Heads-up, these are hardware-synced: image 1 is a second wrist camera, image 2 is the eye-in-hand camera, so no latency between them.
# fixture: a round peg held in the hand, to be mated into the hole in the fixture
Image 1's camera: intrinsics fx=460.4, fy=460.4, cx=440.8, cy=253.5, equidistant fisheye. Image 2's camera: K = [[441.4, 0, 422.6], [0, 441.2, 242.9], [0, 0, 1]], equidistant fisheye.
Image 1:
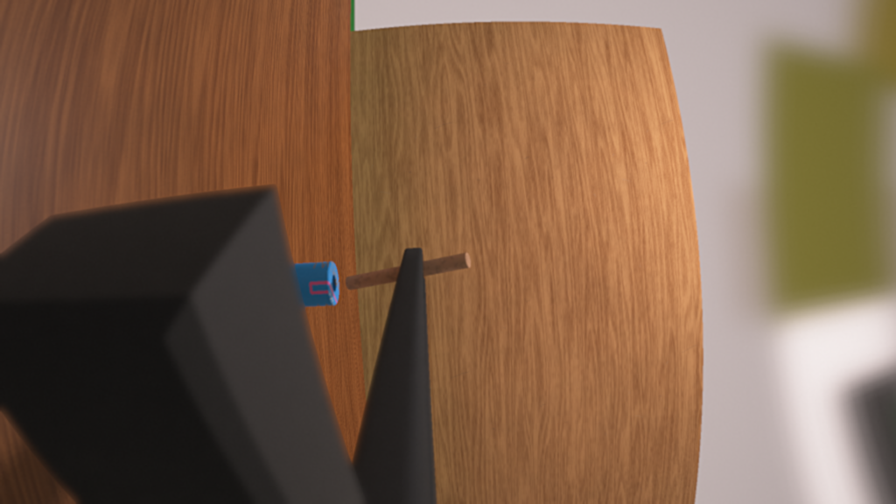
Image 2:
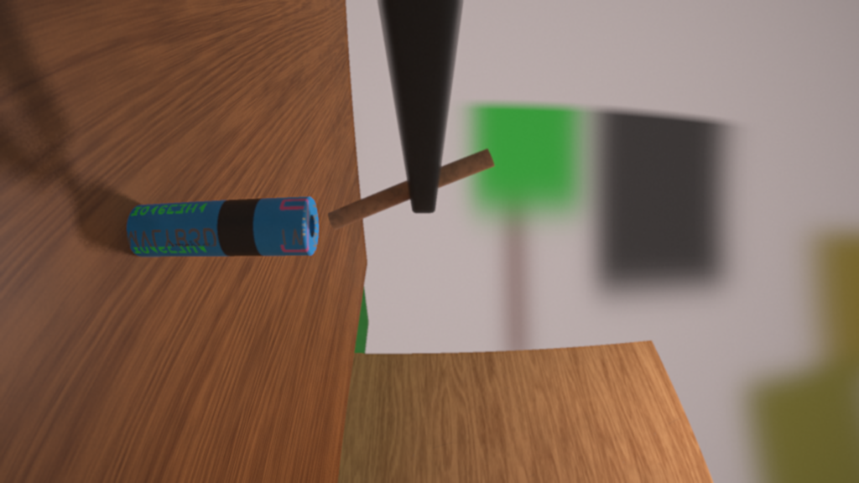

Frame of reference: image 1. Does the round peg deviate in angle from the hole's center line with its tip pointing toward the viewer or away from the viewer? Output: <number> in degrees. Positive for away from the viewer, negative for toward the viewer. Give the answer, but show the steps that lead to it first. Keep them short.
If it were straight, the round peg would be seen about 78° from end-on
It's seen about 58° from end-on
Its tail end leans 78 - 58 = 20° toward the viewer, so its tip points away from the viewer
Final answer: 20

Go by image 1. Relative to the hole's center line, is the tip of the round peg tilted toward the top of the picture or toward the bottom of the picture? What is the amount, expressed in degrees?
down, 7 degrees

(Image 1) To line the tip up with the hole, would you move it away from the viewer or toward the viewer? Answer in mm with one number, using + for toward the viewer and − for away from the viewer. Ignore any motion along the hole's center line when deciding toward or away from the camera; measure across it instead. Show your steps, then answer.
Image 1: tip at (349, 283), hole at (334, 283)
Image 2: tip at (332, 221), hole at (312, 226)
Let g be the gap along the axis, d the offset away from image 1's camera, and s the offset downward in image 1
s ≈ 0.3 mm
In image 1 it looks 4.8 mm out along the axis: 0.97 g + 0.24 d = 4.8
In image 2 it looks -1.0 mm across the axis (down is positive): 0.85 d + 0.53 s = -1.0
Solving: g = 5.3 mm, d = -1.4 mm
Final answer: -1.4
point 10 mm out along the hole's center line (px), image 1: (364, 281)
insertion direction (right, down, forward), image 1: [-1.00, 0.06, 0.00]
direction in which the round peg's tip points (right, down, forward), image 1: [-0.92, 0.19, 0.34]
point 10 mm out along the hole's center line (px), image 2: (352, 225)
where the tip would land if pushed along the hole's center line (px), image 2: (311, 221)
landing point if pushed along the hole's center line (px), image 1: (333, 284)
